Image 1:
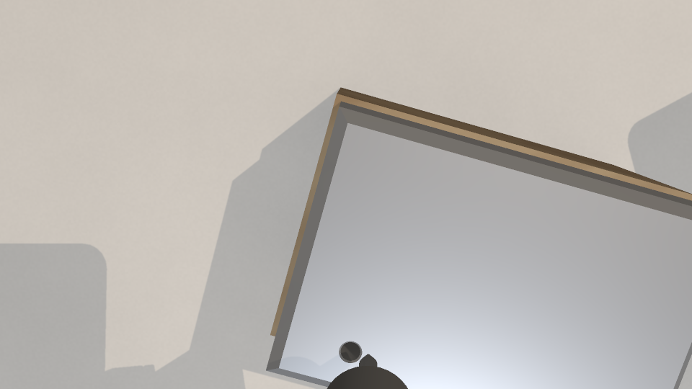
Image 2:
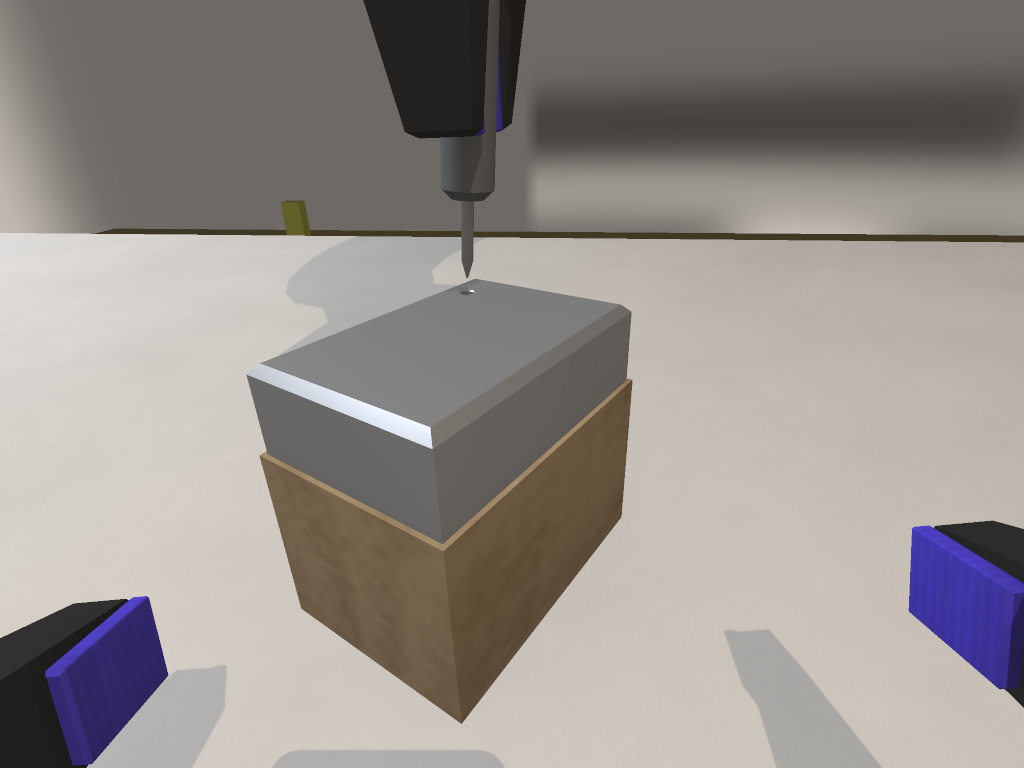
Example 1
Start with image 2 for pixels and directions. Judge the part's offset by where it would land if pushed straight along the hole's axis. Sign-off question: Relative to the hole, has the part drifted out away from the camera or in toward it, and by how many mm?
In toward the camera, 3.0 mm
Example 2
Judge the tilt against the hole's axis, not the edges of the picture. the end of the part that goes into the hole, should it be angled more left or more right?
right
